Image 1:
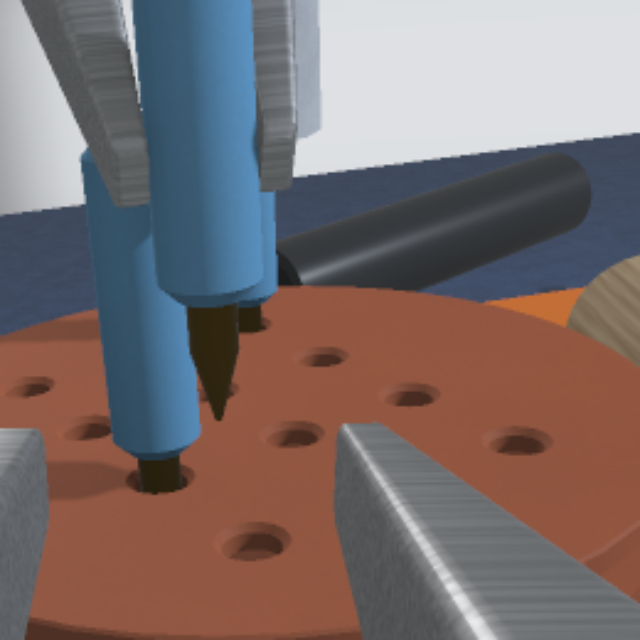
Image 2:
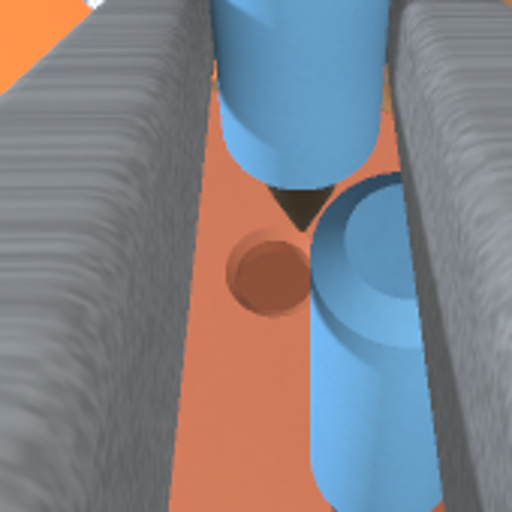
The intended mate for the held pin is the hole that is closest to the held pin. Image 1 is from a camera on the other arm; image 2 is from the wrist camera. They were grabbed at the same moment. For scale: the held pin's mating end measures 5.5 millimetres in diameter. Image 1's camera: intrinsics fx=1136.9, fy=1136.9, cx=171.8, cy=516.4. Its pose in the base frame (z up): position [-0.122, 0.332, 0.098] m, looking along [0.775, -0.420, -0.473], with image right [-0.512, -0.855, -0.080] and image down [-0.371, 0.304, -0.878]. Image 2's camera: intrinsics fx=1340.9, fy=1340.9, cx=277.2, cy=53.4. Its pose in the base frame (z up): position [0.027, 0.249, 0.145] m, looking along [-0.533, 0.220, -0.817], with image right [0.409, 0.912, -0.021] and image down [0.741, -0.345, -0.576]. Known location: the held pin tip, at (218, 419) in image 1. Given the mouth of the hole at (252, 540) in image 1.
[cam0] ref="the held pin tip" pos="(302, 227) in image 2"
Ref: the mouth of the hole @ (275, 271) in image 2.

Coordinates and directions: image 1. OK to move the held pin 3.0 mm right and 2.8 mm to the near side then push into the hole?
Yes. It's already straight, so go ahead.
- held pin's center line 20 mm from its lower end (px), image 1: (207, 245)
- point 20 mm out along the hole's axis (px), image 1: (243, 381)
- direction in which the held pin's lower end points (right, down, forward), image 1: [0.08, 0.88, 0.47]
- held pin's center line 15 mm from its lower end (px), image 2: (300, 131)
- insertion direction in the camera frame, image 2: [0.02, 0.58, 0.82]
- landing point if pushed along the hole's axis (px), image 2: (303, 302)
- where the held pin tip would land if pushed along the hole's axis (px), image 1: (226, 530)
